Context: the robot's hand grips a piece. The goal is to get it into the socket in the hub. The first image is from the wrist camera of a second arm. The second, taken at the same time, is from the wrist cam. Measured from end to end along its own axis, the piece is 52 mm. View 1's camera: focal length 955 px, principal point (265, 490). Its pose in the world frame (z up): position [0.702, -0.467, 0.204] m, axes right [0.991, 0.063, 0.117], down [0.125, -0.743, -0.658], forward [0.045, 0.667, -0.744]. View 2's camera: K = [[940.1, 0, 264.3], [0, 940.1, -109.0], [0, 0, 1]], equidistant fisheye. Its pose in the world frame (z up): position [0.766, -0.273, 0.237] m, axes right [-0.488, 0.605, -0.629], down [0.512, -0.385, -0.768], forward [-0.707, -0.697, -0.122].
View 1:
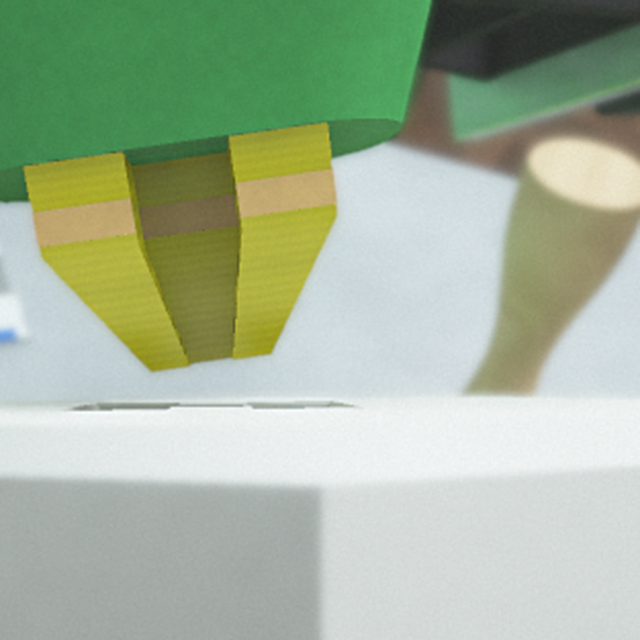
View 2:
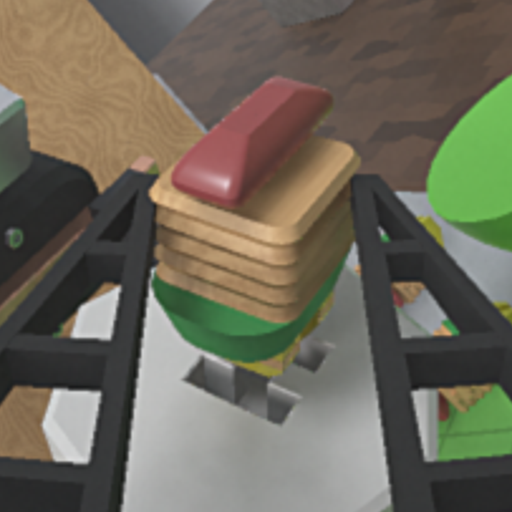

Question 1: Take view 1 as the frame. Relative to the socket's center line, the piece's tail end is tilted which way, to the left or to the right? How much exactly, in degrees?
Left, 8 deg
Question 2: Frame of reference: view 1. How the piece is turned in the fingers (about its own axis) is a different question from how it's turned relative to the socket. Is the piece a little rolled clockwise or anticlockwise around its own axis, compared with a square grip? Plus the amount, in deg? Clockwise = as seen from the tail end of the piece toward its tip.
Clockwise, 29 deg
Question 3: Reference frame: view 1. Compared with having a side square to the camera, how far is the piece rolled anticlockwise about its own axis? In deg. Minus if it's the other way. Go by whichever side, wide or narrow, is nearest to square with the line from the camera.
-1
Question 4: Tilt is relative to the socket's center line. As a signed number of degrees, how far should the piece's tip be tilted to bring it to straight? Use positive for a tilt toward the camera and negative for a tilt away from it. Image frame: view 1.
+4°
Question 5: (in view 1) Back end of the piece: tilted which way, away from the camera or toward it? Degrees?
Toward the camera, 4°
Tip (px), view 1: (211, 360)
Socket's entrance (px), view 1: (212, 405)
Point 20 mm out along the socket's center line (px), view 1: (207, 132)
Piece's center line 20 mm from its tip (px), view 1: (168, 81)
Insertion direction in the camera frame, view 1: [0.01, 0.99, 0.12]
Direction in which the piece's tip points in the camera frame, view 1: [0.14, 0.97, 0.20]
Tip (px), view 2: (259, 353)
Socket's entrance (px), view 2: (259, 363)
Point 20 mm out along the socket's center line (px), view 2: (258, 297)
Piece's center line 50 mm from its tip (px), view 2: (257, 120)
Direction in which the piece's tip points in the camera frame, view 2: [0.00, 0.95, 0.30]
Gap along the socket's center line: 3.4 mm
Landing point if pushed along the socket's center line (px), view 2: (259, 363)
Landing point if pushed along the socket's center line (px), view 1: (212, 405)
